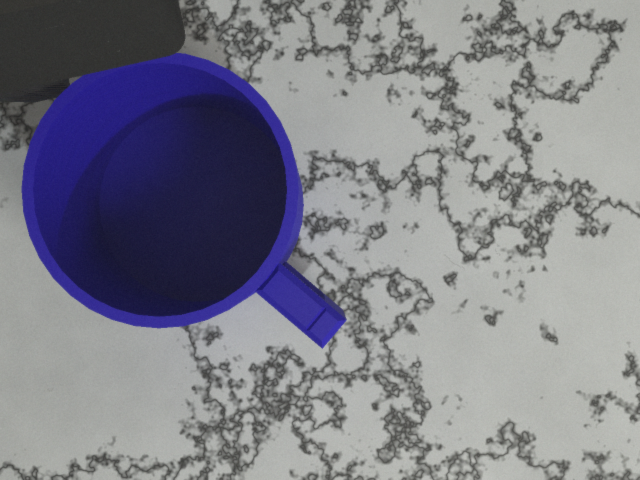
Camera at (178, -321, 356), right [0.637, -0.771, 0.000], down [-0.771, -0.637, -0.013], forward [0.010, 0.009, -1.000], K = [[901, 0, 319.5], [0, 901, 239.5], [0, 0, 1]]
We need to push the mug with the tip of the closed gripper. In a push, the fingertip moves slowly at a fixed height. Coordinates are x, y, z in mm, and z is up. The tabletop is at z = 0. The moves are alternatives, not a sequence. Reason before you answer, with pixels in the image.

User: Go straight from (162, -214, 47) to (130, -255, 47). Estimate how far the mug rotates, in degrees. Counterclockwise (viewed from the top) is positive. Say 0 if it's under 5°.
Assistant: Center of mass: (197, 209)
Path: (52, 91) to (85, 238)
Looking along the push, its line passes 39 mm right of the center of mass.
Pushing on the right turns it counterclockwise.
Answer: 36

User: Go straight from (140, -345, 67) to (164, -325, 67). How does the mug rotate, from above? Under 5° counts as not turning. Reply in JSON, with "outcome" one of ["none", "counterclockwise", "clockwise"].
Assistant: Center of mass: (197, 209)
Path: (304, 390) to (304, 292)
Looking along the push, its line passes 39 mm right of the center of mass.
Pushing on the right turns it counterclockwise.
Answer: {"outcome": "counterclockwise"}

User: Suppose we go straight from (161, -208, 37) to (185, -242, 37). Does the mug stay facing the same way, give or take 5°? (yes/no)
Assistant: Center of mass: (197, 209)
Path: (46, 85) to (163, 93)
Looking along the push, its line passes 41 mm left of the center of mass.
Pushing on the left turns it clockwise.
Answer: no

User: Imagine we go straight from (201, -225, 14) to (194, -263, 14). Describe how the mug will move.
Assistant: Center of mass: (197, 209)
Path: (166, 45) to (229, 122)
Looking along the push, its line passes 29 mm left of the center of mass.
Pushing on the left turns it clockwise.
Answer: It slides, and turns clockwise by about 10° (seen from above).
